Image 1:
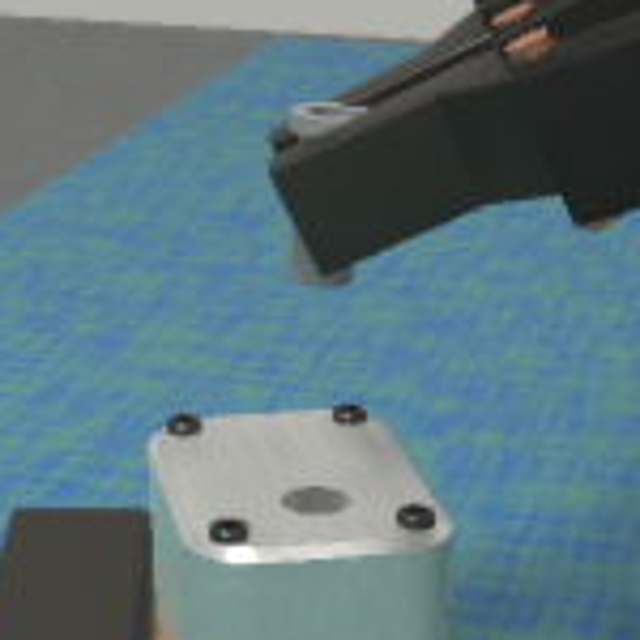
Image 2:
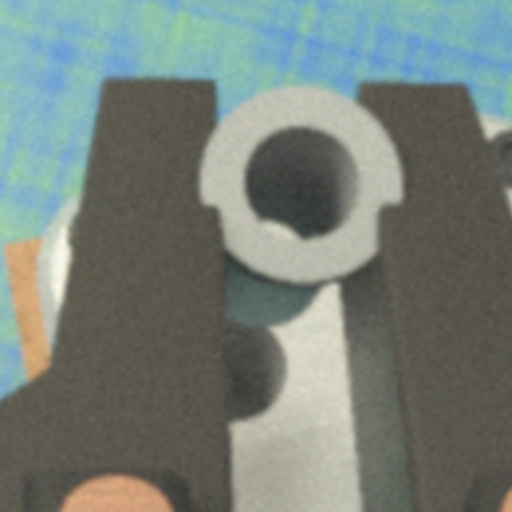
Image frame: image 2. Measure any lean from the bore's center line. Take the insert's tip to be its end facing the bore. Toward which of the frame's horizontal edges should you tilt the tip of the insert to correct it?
Toward the bottom edge
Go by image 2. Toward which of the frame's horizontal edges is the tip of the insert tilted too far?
Toward the top edge
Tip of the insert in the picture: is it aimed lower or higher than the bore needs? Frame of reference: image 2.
higher
